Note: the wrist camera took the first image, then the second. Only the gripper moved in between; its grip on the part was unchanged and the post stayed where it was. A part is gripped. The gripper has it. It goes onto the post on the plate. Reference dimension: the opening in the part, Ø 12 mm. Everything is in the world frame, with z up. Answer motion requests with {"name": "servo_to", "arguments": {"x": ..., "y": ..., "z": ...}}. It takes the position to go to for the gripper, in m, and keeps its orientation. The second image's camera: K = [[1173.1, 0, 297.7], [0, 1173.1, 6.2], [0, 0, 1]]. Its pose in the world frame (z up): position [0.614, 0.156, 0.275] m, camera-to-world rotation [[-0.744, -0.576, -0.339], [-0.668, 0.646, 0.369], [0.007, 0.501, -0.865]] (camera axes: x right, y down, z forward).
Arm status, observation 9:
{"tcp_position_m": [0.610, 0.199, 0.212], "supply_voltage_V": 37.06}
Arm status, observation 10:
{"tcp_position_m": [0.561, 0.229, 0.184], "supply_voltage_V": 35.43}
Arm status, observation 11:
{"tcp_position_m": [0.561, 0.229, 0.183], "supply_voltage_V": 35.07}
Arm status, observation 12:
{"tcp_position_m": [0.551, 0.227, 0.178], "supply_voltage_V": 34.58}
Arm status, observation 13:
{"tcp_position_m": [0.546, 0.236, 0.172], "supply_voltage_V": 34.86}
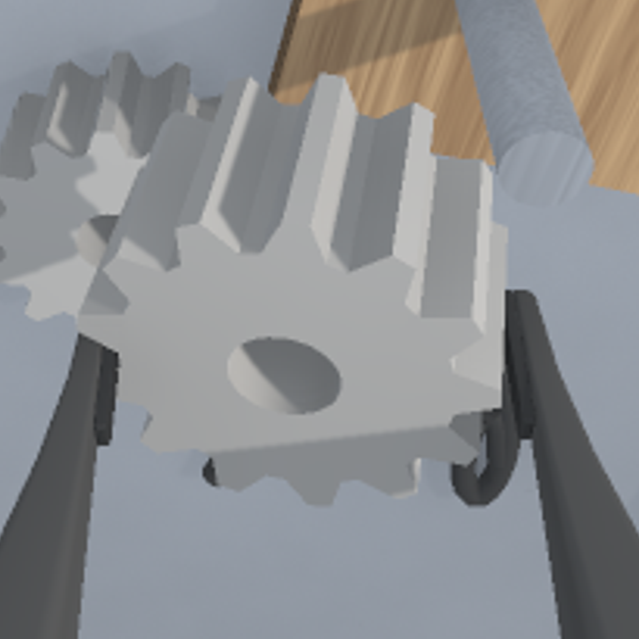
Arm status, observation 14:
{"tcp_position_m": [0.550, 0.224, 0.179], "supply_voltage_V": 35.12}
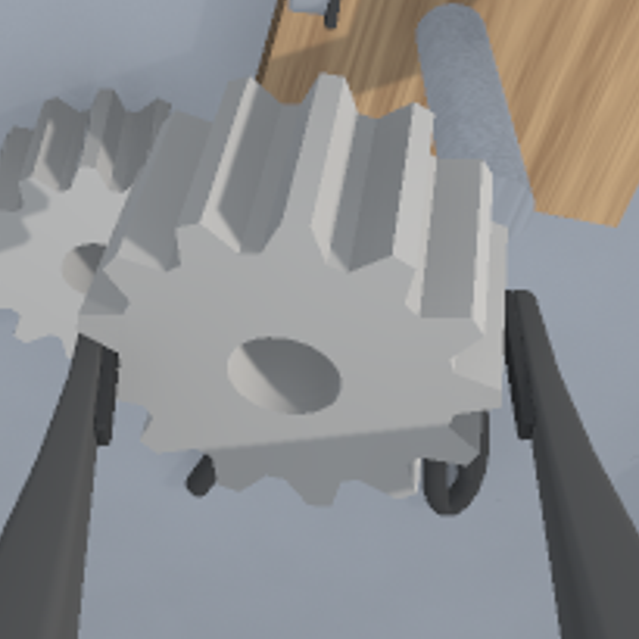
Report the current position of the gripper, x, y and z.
[0.550, 0.224, 0.179]
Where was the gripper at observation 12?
[0.551, 0.227, 0.178]
